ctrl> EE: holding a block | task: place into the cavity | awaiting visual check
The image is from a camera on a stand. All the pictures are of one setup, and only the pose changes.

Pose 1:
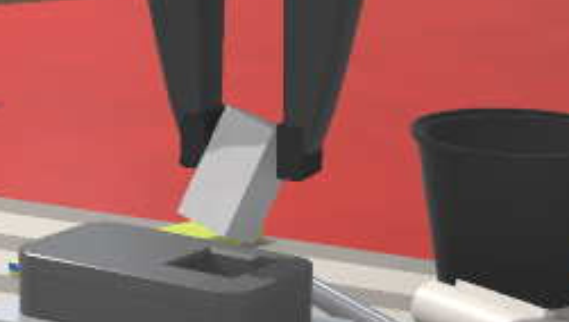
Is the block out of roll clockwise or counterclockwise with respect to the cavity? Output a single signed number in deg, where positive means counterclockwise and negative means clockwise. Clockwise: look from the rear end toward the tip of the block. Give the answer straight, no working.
-1

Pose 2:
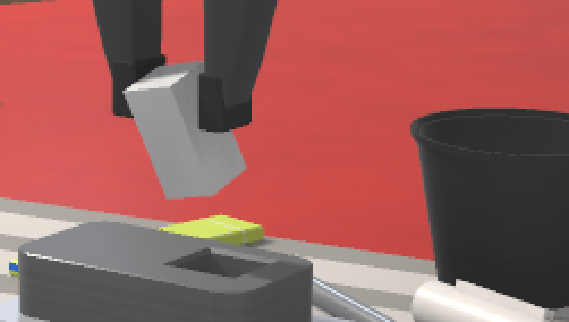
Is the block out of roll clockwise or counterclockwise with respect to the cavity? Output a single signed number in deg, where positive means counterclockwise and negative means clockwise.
-4
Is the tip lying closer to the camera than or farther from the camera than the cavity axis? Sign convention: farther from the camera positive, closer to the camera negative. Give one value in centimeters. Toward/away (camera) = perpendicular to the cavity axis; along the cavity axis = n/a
+0.1

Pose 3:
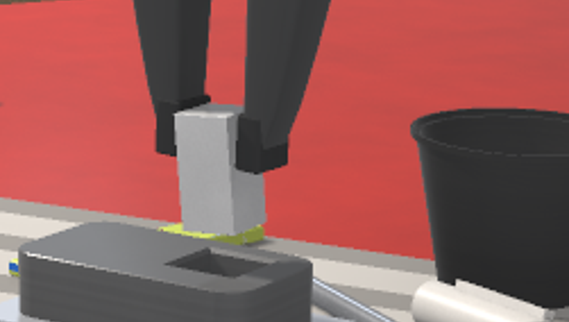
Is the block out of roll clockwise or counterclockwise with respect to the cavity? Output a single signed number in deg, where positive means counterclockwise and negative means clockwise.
+1
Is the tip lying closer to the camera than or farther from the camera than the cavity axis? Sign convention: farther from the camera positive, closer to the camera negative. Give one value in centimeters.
-0.2
